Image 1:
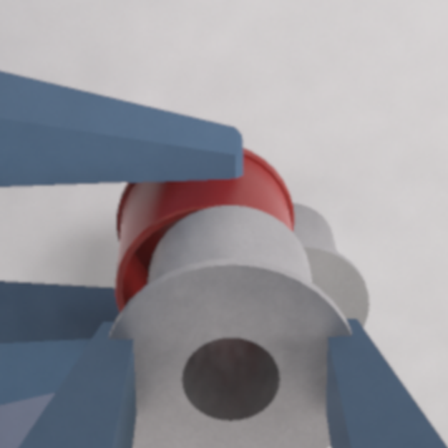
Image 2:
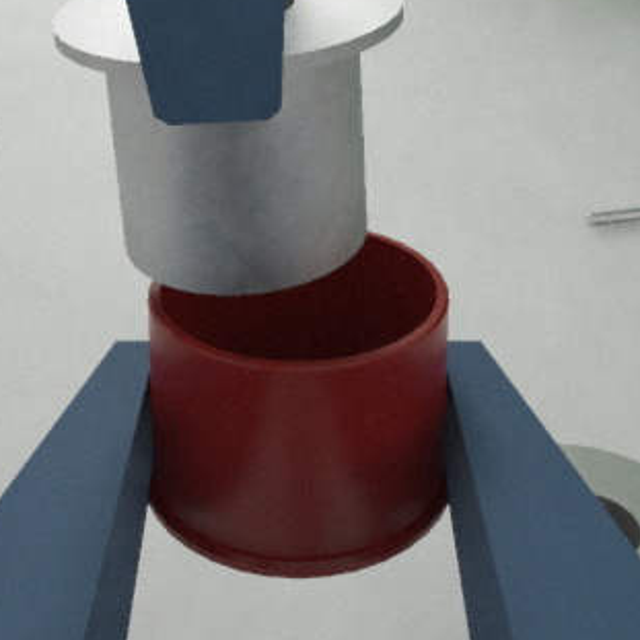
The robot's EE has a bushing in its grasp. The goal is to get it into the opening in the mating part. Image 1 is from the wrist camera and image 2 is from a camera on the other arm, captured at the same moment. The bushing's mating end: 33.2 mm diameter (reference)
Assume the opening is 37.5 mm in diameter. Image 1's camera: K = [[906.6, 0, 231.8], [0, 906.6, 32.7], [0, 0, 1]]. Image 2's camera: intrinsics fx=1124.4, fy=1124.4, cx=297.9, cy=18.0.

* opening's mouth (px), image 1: x=209, y=289
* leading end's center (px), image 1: x=229, y=278
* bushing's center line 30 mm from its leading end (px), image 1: x=230, y=370
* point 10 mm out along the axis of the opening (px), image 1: x=211, y=318
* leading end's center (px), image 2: x=246, y=229
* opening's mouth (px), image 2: x=298, y=285
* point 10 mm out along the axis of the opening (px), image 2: x=298, y=217
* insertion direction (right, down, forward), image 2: [0.00, 0.97, 0.26]
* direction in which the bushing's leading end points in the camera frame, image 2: [0.06, 0.95, 0.30]
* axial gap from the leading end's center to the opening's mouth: 6.3 mm
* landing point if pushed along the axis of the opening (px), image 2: x=247, y=271
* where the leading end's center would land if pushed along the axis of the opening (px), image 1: x=228, y=260

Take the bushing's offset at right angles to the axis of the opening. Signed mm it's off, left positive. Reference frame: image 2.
7.0 mm

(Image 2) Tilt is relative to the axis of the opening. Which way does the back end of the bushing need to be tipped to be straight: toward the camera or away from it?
The back end needs to be tipped away from the camera.

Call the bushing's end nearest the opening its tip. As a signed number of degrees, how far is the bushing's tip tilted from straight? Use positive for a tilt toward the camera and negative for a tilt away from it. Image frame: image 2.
-3°

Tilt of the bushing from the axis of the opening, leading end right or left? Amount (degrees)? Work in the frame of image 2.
right, 3 degrees

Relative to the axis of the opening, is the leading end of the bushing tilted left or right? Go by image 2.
right

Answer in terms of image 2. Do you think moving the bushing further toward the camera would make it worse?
No

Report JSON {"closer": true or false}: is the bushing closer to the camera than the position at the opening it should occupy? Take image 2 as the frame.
{"closer": false}

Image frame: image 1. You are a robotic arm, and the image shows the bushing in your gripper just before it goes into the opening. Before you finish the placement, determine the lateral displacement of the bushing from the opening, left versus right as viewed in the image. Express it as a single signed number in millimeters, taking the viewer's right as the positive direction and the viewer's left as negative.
+4.5 mm

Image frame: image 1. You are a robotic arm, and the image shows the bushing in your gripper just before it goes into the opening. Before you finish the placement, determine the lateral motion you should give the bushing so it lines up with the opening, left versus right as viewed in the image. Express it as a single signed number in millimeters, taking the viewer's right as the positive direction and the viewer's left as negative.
-4.5 mm
